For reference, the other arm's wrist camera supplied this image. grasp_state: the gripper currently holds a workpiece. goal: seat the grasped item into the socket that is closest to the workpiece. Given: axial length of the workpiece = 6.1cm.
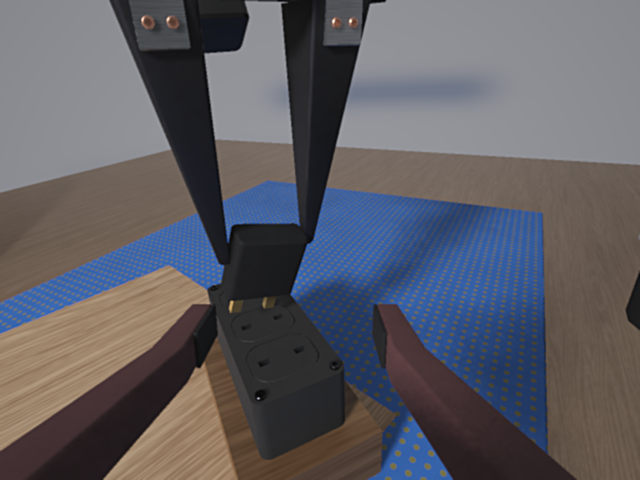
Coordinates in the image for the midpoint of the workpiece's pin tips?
(251,308)
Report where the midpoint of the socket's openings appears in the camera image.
(263,321)
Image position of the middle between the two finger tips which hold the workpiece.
(267,252)
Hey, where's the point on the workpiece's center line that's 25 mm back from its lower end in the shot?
(258,279)
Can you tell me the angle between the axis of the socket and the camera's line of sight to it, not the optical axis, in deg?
53
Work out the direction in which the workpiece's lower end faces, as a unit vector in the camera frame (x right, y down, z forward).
[-0.28, 0.80, 0.54]
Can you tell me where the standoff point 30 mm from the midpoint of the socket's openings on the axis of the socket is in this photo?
(257,283)
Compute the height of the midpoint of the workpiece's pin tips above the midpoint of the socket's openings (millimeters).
13.0
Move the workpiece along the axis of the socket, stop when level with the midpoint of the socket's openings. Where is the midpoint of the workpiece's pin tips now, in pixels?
(254,324)
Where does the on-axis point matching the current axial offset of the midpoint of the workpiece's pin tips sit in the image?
(260,305)
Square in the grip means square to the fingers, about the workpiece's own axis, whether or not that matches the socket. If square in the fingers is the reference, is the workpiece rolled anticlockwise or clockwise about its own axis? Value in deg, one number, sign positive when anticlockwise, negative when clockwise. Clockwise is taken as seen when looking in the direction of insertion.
-2
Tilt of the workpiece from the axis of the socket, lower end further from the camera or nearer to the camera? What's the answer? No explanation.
further
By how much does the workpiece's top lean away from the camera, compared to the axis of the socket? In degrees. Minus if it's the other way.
-13
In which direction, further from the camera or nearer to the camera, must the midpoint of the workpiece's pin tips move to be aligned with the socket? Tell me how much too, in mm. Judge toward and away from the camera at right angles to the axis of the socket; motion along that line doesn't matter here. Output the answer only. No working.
1.3 mm further
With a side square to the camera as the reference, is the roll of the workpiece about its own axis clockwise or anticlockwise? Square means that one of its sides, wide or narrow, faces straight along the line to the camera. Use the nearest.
anticlockwise
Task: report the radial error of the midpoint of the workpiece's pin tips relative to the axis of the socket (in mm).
6.2
